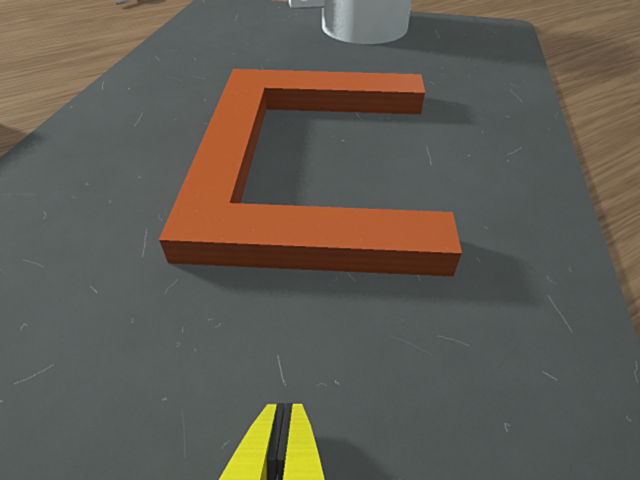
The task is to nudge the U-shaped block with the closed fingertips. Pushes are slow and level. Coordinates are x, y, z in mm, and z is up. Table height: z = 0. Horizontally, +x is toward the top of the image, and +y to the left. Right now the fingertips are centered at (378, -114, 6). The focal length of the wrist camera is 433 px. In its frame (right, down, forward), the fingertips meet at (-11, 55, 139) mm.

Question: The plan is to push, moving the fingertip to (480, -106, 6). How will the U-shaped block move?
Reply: It slides along with almost no turn.

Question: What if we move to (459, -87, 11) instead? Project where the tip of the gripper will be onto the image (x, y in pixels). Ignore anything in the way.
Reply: (234, 223)
